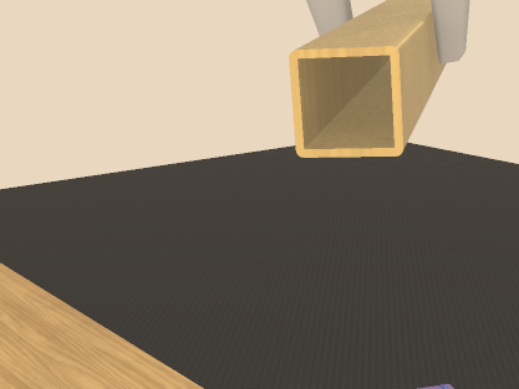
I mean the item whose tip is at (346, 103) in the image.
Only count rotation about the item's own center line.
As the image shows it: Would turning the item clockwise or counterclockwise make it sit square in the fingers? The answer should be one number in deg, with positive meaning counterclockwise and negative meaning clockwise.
6
